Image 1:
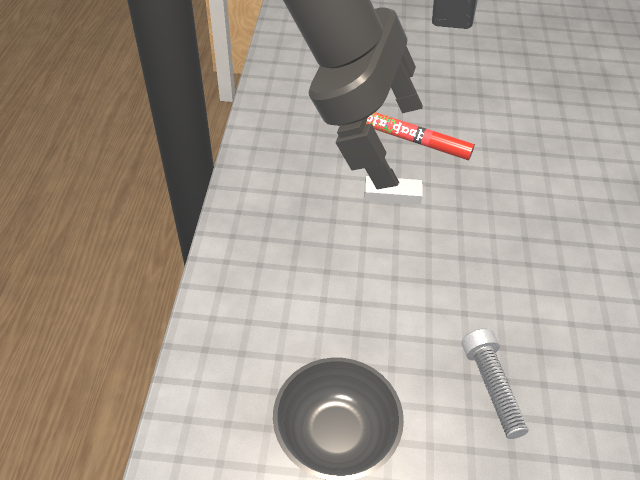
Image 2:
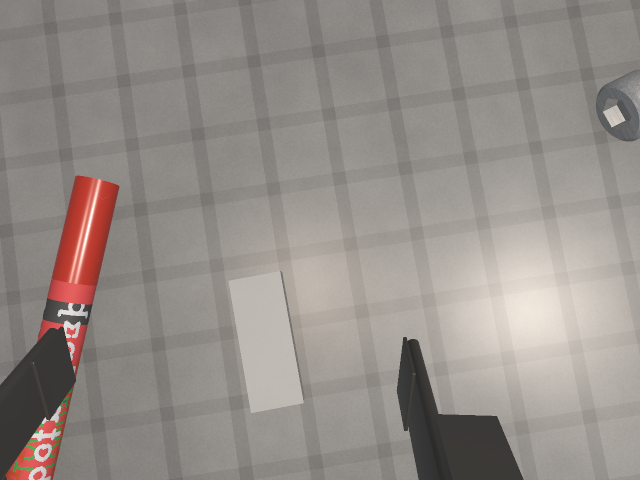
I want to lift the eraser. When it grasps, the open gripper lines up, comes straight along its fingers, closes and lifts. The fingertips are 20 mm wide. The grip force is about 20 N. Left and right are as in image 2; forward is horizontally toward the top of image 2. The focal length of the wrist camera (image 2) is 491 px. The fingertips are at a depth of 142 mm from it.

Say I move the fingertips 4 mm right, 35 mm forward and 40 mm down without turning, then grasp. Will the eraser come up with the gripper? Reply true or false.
false
